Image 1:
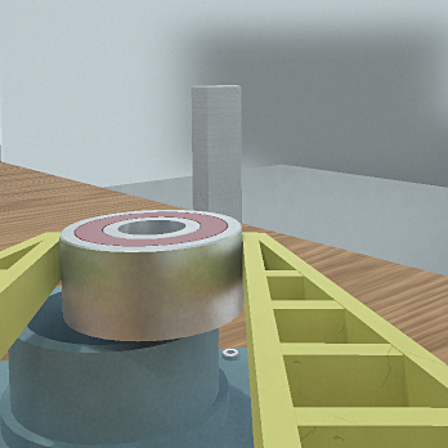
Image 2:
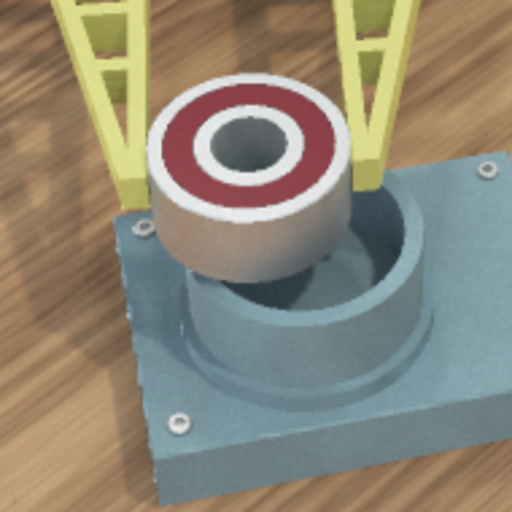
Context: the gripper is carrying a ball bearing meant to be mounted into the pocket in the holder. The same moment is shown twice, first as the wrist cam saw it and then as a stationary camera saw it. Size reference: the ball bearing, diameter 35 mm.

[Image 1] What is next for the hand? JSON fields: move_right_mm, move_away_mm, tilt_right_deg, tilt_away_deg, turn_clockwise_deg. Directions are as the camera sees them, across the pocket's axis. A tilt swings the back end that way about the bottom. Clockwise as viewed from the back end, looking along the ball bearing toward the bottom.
{"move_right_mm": -7.8, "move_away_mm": 6.2, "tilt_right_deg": 1, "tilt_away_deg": -1, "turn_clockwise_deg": 0}
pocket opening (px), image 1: (115,309)
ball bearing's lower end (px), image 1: (154,305)
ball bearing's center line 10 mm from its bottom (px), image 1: (152,256)
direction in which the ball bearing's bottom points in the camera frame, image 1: [0.02, 1.00, 0.09]
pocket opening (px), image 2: (303,232)
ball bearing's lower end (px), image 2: (252,206)
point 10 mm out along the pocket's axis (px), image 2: (301,193)
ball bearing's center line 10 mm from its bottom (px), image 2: (250,167)
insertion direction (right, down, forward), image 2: [-0.01, 0.74, 0.68]
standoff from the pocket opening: 2.4 mm
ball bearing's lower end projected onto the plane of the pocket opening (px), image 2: (253,215)
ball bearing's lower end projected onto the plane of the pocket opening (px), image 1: (154,317)
